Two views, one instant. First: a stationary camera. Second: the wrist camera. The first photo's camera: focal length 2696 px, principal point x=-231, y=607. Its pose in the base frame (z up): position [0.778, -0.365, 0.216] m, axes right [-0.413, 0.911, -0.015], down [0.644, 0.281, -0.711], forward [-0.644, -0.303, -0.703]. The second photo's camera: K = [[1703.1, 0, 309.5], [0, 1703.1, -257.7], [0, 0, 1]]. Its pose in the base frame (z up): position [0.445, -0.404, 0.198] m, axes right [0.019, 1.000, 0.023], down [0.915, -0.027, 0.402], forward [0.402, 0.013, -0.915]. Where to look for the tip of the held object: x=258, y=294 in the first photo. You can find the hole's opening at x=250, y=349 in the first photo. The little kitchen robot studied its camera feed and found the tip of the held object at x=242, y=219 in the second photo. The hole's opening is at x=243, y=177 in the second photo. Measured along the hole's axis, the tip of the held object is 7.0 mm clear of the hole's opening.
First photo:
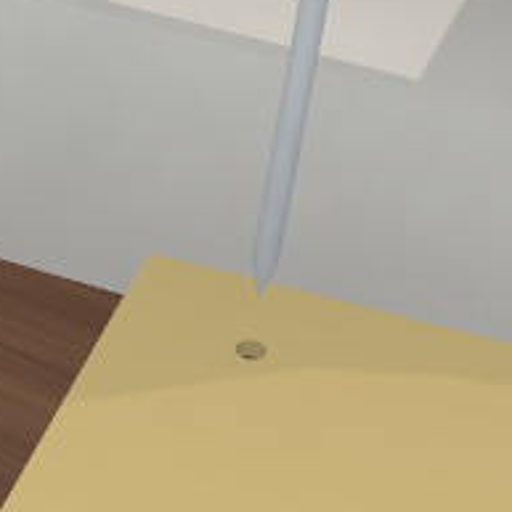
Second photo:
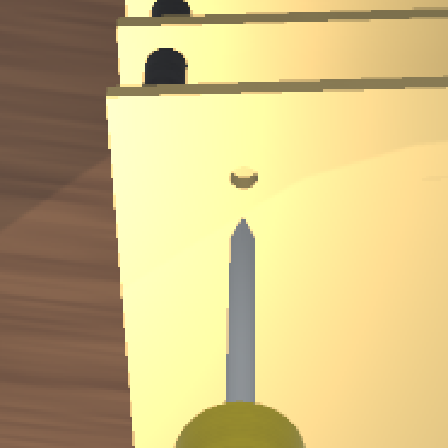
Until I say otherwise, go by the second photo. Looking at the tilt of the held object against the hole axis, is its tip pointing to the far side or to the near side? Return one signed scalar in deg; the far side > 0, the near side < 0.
+7.5

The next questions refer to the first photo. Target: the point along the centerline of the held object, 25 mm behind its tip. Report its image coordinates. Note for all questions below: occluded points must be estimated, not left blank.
x=301, y=64

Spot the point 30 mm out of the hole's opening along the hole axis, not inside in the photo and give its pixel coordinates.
x=286, y=98

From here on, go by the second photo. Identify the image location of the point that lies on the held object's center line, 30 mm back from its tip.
x=240, y=400

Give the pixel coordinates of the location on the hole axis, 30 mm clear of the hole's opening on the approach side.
x=239, y=377

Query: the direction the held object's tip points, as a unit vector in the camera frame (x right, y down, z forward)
[-0.03, -0.28, 0.96]

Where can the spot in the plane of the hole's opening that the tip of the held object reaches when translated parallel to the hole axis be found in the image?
x=243, y=178

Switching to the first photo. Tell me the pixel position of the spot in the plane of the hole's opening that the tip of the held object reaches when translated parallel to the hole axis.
x=250, y=350

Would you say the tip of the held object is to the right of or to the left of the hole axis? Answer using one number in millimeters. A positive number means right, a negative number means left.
0

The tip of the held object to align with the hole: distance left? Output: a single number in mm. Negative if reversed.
0
